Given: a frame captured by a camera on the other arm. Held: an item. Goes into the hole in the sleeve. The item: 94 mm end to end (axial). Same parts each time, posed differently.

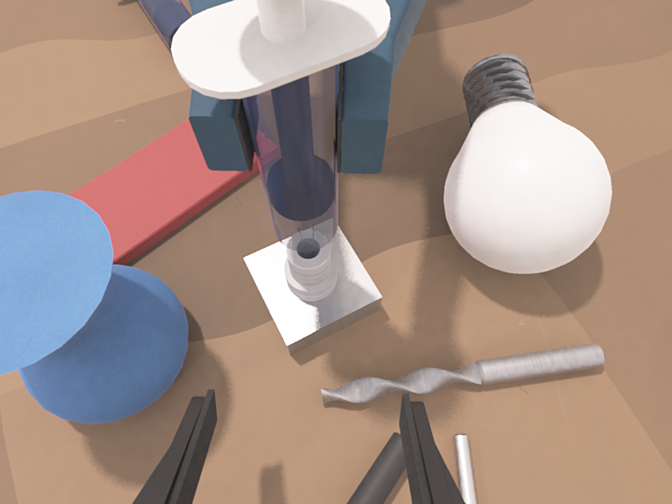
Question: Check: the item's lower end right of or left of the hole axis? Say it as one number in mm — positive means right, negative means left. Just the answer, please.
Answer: 0.0
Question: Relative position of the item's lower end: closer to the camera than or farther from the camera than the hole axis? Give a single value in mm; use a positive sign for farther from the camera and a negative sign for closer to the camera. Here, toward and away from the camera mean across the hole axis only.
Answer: 0.0

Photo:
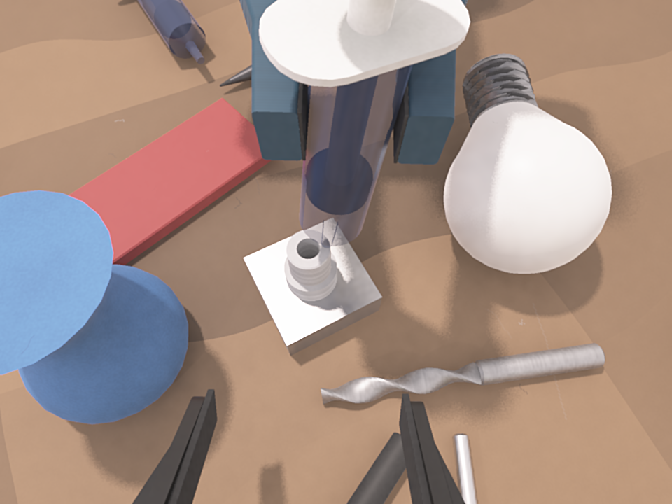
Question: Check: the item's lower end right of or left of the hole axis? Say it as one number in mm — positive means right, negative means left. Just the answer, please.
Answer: 5.9
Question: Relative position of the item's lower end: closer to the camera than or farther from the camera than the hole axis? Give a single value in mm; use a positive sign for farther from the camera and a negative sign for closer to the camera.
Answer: 1.1
